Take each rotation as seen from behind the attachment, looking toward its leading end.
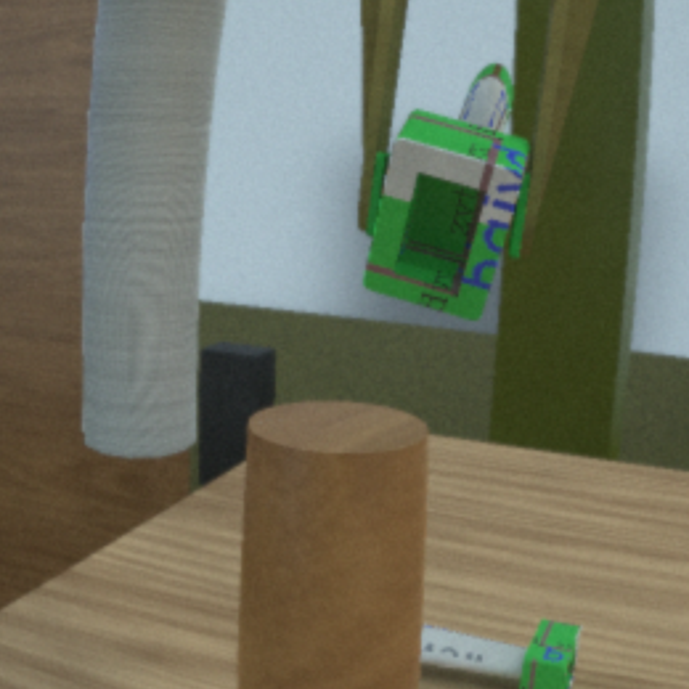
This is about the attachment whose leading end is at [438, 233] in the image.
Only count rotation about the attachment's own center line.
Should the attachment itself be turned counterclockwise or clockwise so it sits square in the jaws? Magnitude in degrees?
7 deg clockwise
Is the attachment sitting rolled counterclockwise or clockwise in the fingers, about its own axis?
counterclockwise
